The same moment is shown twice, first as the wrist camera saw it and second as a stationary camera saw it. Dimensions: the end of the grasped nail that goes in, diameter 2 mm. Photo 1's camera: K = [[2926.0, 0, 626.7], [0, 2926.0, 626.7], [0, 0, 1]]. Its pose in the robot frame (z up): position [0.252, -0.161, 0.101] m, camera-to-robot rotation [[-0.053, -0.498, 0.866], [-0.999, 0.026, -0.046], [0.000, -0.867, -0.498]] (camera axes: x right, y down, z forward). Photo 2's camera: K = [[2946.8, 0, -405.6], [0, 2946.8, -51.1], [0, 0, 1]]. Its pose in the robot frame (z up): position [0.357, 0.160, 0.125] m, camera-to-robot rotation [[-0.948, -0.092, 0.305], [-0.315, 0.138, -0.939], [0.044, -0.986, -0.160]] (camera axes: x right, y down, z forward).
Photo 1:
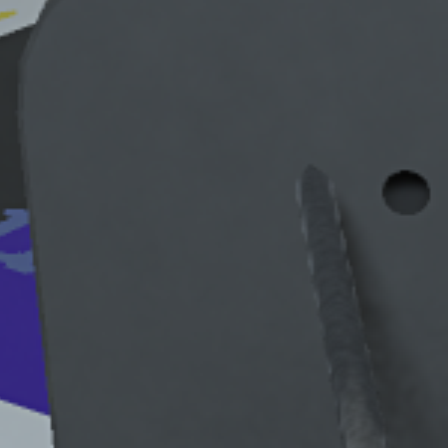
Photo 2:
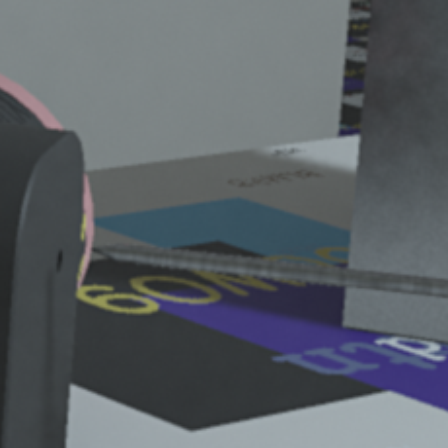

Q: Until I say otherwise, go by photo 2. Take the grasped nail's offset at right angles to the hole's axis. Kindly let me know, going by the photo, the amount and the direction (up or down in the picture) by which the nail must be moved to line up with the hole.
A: Down, 1.8 mm

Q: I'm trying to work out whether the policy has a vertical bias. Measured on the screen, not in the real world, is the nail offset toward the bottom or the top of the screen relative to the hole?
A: Top

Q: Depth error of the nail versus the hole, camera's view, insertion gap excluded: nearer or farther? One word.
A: nearer

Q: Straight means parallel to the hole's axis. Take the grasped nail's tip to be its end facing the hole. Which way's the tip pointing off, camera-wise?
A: Toward the camera.

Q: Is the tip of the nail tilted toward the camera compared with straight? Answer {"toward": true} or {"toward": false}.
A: {"toward": true}
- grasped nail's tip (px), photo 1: (310, 167)
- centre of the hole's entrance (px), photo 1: (406, 192)
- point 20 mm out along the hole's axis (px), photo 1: (379, 342)
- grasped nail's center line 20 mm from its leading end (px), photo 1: (341, 324)
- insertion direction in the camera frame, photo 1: [0.00, -0.50, 0.87]
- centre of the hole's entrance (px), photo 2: (59, 261)
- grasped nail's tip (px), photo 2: (90, 249)
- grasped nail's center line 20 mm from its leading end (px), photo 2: (279, 270)
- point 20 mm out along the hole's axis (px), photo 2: (242, 287)
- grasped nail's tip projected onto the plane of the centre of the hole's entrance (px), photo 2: (51, 243)
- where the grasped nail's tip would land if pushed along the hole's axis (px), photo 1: (317, 139)

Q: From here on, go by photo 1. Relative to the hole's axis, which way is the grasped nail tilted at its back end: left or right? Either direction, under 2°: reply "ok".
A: right

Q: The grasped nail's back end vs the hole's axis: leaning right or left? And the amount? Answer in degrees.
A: 9° right
